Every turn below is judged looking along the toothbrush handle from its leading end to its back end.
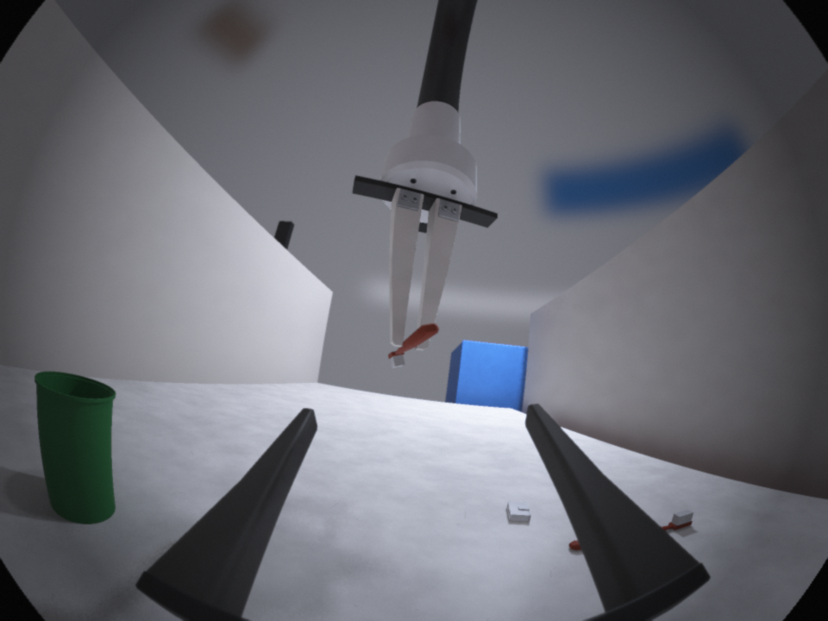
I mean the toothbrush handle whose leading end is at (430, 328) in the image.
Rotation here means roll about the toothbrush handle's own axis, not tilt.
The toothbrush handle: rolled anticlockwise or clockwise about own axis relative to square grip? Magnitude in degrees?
Anticlockwise, 19°
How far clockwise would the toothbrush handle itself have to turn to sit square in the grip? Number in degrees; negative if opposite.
19
